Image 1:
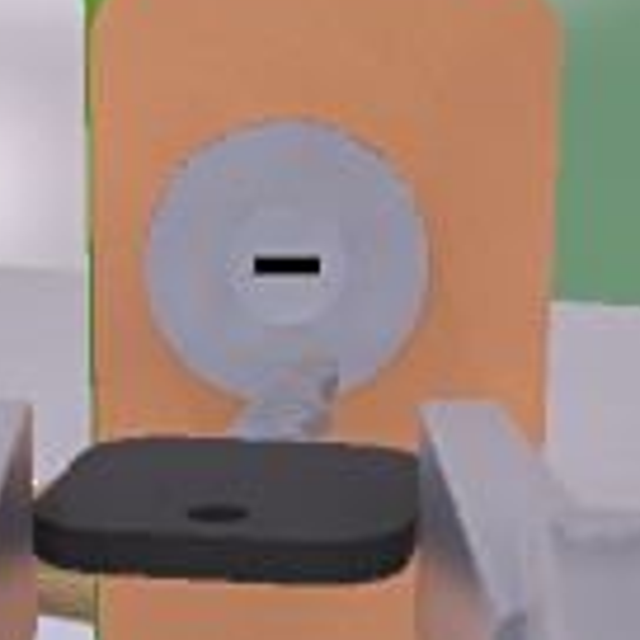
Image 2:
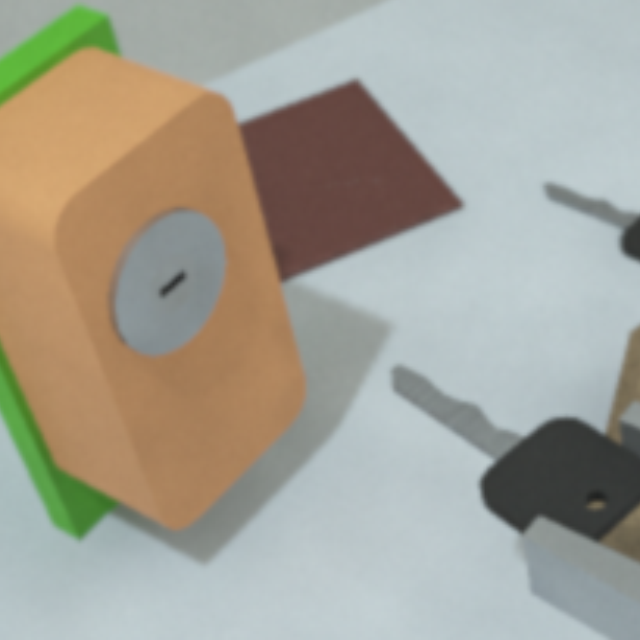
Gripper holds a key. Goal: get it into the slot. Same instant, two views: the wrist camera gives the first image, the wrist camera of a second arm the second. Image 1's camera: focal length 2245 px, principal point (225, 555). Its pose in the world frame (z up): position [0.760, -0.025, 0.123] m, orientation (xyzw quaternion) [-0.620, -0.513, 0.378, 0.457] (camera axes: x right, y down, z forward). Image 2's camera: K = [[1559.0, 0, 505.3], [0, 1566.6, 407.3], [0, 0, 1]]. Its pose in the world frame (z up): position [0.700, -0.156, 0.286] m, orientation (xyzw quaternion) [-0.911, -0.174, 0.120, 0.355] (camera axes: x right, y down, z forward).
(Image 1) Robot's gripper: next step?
Tilt the key's tail end 10° to the right, pivoting on its tip. Move the key 2 mm to the left and 1 mm toward the bottom of the picture. Then guide it straight in.
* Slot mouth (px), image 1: (286, 265)
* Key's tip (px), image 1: (326, 366)
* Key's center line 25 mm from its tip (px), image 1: (280, 436)
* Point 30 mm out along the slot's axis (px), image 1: (294, 320)
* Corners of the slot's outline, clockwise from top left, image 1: (252, 255), (320, 255), (319, 276), (252, 276)
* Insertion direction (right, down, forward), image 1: [0.00, -0.30, 0.96]
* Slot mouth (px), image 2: (172, 284)
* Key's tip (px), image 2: (395, 370)
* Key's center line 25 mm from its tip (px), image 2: (488, 432)
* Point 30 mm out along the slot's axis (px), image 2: (283, 333)
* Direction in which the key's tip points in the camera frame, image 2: [-0.71, -0.46, 0.54]
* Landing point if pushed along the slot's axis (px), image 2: (177, 273)
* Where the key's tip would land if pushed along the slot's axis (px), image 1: (303, 253)
